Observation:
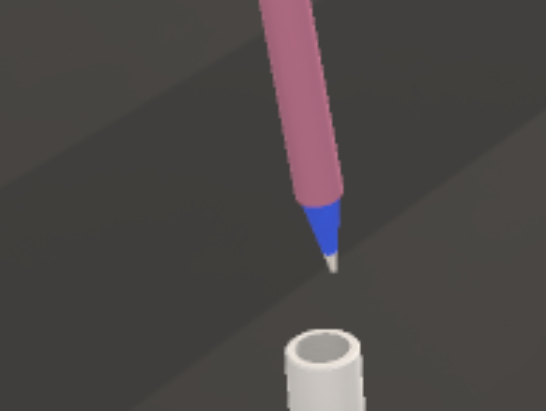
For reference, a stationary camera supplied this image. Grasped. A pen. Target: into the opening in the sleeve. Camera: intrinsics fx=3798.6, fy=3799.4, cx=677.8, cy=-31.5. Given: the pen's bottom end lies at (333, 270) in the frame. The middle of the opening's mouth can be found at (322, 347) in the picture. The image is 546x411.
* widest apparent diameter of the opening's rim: 55 px
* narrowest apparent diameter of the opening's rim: 30 px
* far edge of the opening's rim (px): (321, 332)
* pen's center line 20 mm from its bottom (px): (314, 166)
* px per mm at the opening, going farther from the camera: 3.5
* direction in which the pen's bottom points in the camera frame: [0.10, 0.85, 0.51]
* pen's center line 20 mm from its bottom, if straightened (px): (325, 161)
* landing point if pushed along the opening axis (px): (335, 303)
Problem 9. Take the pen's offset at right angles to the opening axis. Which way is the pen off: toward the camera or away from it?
Away from the camera, 12.6 mm.
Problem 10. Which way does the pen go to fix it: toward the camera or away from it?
Toward the camera, 12.6 mm.
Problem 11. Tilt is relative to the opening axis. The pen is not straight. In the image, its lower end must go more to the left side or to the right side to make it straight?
left
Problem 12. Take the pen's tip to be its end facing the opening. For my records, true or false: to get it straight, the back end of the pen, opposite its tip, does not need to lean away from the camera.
False
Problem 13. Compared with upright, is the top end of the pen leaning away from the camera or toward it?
toward
